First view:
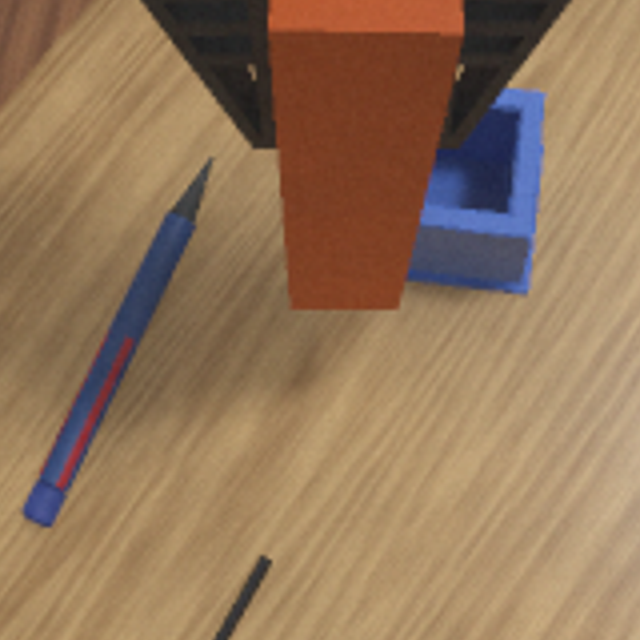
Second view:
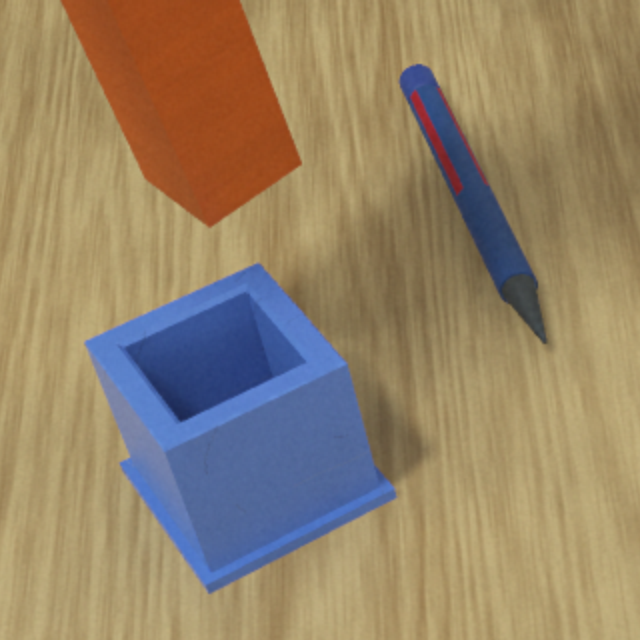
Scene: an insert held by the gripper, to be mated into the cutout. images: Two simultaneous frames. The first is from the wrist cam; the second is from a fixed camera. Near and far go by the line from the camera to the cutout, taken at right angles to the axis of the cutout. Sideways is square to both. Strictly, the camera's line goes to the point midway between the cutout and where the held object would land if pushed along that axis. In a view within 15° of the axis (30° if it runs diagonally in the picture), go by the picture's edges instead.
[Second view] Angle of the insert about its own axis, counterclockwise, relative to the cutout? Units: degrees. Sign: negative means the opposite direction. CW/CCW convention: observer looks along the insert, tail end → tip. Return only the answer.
9
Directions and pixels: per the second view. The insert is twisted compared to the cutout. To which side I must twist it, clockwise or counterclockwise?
Clockwise
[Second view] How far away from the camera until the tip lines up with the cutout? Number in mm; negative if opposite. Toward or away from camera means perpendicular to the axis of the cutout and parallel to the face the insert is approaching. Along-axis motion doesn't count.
-34.3
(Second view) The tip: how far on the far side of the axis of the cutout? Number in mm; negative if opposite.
34.3
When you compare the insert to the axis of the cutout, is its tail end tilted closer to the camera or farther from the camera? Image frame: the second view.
Closer
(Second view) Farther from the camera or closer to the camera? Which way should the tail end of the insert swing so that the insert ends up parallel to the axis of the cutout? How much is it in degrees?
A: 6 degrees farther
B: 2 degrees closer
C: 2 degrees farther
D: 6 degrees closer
C
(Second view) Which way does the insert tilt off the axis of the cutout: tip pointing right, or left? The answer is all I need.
Right
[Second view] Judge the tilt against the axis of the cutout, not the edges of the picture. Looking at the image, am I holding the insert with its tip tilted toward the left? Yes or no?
No
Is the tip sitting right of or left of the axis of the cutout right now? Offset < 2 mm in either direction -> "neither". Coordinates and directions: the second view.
Right
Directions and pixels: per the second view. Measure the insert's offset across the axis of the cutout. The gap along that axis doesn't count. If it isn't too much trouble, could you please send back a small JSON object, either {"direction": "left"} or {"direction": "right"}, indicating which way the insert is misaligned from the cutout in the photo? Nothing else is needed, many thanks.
{"direction": "right"}
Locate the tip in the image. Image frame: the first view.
(344, 258)
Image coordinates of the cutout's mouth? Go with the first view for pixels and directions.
(459, 153)
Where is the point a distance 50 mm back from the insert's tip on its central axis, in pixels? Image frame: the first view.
(351, 157)
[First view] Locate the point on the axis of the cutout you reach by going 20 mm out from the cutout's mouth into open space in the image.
(460, 113)
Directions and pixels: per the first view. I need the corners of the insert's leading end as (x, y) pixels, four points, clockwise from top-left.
(292, 207), (397, 209), (398, 310), (290, 309)
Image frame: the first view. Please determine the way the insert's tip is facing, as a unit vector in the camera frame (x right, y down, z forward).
[-0.03, 0.39, 0.92]
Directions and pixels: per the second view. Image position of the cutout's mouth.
(213, 351)
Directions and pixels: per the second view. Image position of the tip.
(223, 171)
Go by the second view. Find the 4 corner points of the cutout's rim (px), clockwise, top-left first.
(122, 343), (245, 287), (306, 358), (179, 419)
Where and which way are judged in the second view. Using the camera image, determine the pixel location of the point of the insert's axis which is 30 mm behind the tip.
(165, 37)
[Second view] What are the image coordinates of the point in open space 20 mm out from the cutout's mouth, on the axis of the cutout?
(183, 262)
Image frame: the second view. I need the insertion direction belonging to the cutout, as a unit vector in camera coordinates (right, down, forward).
[0.06, 0.65, 0.76]
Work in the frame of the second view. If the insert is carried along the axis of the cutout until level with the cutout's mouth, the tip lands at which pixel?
(238, 221)
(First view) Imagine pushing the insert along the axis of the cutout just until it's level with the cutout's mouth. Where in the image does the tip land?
(348, 276)
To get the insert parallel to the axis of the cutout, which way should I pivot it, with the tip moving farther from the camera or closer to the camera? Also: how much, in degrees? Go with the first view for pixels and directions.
0 degrees
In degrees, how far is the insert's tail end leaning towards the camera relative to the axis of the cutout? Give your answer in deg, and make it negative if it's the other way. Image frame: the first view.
0
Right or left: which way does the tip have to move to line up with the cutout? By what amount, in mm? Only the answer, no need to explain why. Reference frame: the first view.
Right, 25.5 mm
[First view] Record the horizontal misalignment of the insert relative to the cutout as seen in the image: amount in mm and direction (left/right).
25.5 mm left
